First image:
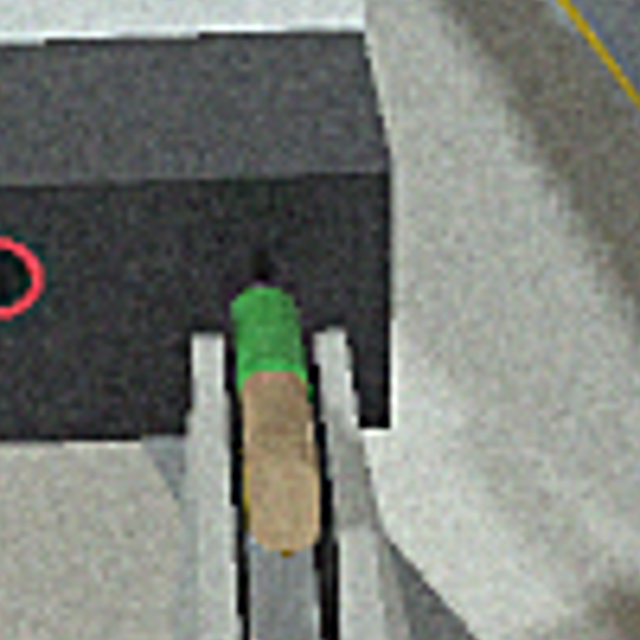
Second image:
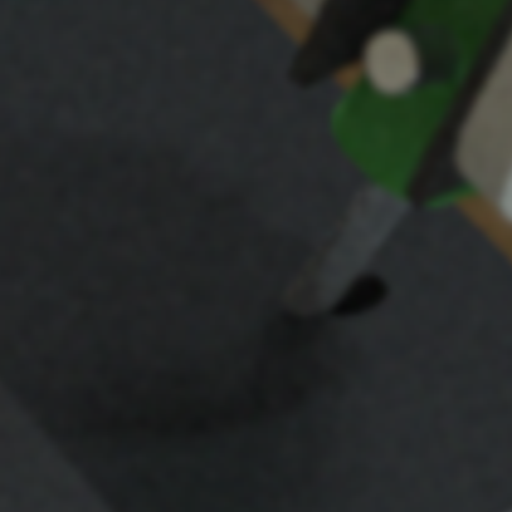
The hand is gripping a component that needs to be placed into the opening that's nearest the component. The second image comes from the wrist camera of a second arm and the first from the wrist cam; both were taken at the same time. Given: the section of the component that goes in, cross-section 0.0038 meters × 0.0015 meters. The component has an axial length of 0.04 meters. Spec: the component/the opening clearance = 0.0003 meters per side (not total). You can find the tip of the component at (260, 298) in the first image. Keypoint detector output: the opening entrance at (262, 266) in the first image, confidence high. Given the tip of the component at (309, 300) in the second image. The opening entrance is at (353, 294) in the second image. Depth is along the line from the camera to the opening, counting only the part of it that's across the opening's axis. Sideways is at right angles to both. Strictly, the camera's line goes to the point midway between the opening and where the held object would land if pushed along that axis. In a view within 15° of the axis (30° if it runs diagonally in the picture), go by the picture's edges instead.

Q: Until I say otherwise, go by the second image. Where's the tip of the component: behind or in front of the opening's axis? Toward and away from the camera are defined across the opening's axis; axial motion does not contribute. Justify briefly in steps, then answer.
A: The second image: leading end at (309, 300), opening at (353, 294)
The first image: leading end at (260, 298), opening at (262, 266)
Let g be the gap along the axis, d the offset away from the second image's camera, and s the offset to the right in the second image
s ≈ -1.5 mm
In the second image it looks -1.2 mm out along the axis: 0.78 g + 0.62 d = -1.2
In the first image it looks 2.9 mm out along the axis: 0.52 g - 0.81 d - 0.28 s = 2.9
Solving: g = 0.6 mm, d = -2.7 mm
So: in front
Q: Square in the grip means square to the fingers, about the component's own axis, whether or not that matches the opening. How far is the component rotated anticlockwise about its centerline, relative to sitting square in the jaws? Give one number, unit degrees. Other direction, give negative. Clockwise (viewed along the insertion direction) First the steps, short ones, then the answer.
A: Across its leading end, its midline runs from (298, 288) to (320, 312)
Square in the fingers, that would run from (298, 288) to (320, 312)
So it's rolled about 0°
So: 0
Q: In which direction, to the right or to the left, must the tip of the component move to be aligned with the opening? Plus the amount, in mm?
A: 1.5 mm right
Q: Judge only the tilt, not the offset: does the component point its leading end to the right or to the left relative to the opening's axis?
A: left
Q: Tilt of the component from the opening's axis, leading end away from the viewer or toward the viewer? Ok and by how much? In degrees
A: 8 degrees toward
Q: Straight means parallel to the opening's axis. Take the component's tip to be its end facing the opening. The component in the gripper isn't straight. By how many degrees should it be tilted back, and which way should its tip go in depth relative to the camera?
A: 8°, tip away from the camera
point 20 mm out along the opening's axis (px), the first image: (274, 390)
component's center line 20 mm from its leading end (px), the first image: (271, 391)
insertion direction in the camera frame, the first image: [-0.08, -0.54, 0.84]
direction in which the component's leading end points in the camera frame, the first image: [-0.09, -0.40, 0.91]
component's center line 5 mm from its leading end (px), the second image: (371, 216)
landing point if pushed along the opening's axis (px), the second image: (303, 310)
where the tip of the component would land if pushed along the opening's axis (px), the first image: (259, 295)
